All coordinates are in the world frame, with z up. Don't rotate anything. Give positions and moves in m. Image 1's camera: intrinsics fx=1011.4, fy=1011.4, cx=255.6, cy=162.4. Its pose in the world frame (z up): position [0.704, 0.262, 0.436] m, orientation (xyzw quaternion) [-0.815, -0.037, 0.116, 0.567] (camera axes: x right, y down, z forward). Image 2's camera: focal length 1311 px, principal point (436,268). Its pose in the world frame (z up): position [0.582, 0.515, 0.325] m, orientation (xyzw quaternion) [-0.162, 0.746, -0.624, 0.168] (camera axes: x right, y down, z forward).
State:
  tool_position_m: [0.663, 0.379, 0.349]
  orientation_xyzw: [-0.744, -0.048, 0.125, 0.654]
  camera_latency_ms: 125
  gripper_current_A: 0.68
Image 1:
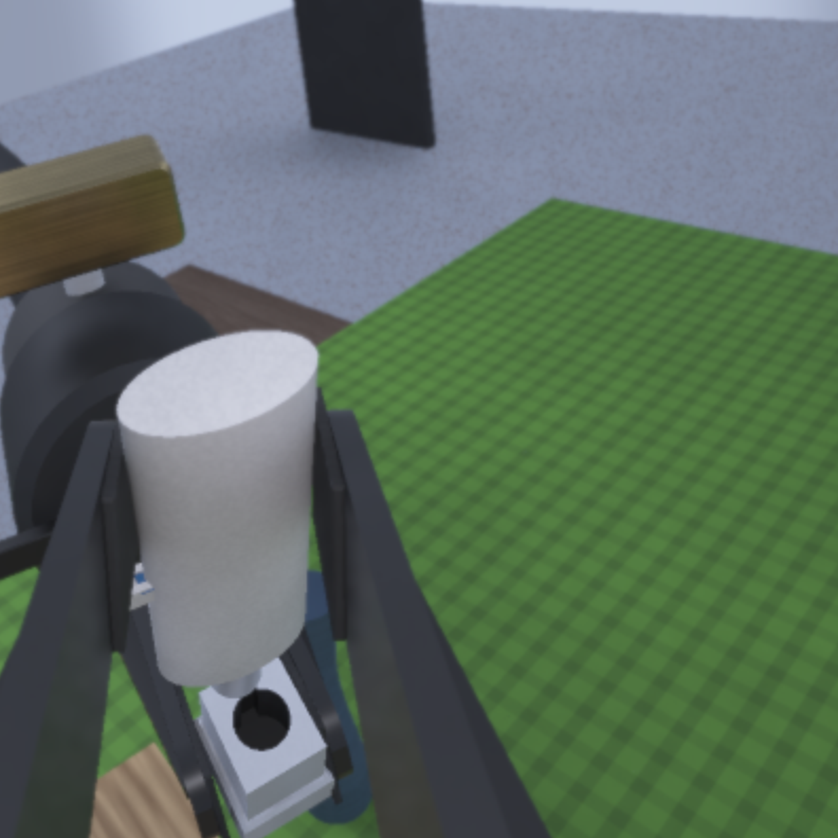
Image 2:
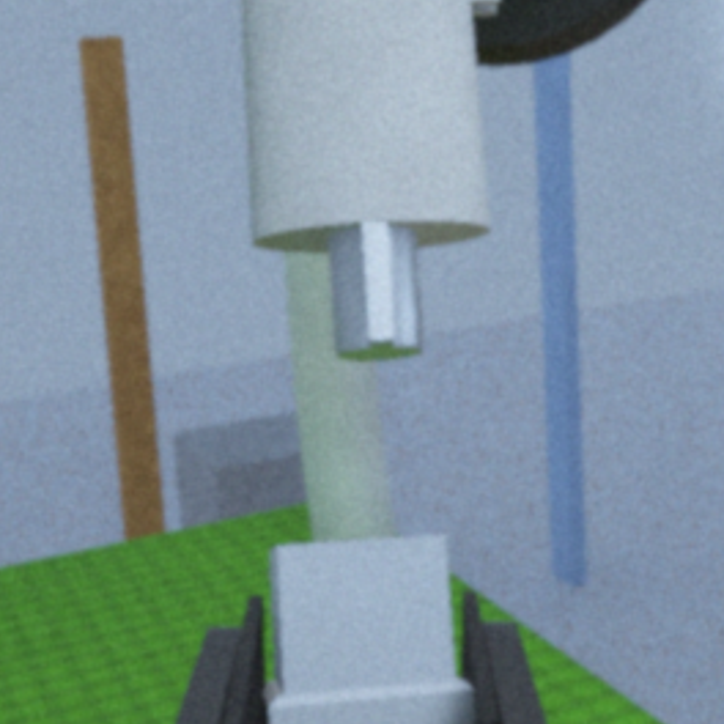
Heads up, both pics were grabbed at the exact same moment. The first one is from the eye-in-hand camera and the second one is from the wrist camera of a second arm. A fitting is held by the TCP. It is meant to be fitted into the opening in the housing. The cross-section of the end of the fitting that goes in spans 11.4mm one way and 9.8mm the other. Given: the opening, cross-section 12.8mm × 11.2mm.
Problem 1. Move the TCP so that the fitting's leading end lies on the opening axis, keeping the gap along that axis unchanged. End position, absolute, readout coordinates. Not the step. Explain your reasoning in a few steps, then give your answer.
Now at [0.663, 0.379, 0.349]
Move by [0.005, 0.000, -0.001]
x: 0.663 + 0.005 = 0.668
y: 0.379 + 0.000 = 0.379
z: 0.349 - 0.001 = 0.348
Answer: [0.668, 0.379, 0.348]
